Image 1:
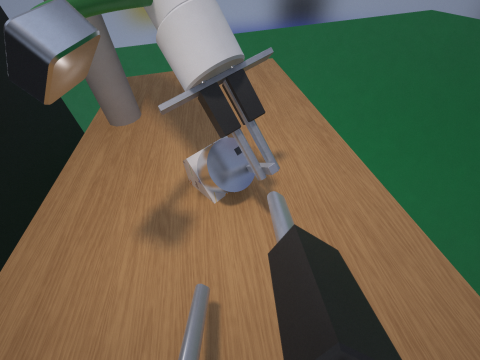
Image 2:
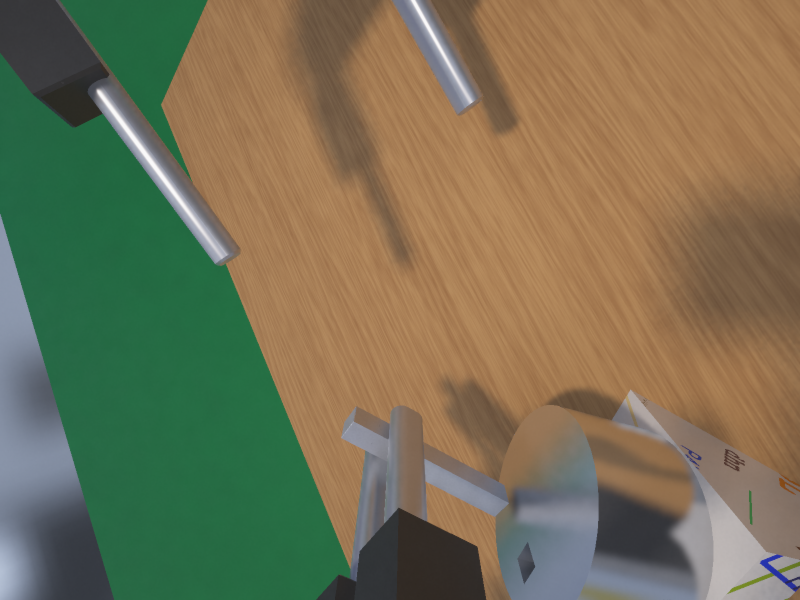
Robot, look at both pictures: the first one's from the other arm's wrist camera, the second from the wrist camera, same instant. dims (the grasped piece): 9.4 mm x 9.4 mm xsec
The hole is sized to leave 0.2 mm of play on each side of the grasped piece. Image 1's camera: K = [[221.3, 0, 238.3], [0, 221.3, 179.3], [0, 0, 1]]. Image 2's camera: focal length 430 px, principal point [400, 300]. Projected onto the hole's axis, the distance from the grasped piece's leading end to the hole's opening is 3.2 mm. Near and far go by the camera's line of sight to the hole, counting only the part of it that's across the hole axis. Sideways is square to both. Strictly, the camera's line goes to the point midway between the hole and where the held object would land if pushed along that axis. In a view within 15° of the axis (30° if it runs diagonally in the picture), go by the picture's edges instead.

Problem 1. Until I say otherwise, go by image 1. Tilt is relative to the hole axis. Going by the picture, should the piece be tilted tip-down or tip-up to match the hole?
tip-down
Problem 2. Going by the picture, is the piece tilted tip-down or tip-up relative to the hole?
tip-up
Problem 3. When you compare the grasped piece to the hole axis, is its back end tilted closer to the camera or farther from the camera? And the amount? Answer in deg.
Closer, 15°
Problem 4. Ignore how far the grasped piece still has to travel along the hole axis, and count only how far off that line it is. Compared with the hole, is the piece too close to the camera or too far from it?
Too far
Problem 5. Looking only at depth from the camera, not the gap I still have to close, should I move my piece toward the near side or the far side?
Toward the near side.
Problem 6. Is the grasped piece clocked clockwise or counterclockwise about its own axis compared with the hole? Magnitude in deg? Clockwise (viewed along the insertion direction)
0°
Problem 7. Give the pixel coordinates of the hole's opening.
[238, 150]
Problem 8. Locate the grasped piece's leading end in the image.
[250, 167]
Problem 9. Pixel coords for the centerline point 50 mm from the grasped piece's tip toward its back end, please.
[264, 168]
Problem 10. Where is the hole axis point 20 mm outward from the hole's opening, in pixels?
[245, 147]
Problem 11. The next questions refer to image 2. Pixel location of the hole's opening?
[526, 562]
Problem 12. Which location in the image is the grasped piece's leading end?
[500, 500]
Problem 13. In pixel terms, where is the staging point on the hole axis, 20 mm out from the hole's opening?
[474, 551]
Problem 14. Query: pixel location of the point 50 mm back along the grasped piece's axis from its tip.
[400, 448]
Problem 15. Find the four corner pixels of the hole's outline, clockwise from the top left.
[527, 541], [535, 566], [524, 584], [517, 558]
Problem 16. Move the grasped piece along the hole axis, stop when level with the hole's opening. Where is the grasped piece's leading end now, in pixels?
[507, 502]
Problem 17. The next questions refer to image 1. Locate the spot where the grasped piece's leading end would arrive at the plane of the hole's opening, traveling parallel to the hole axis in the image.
[249, 167]
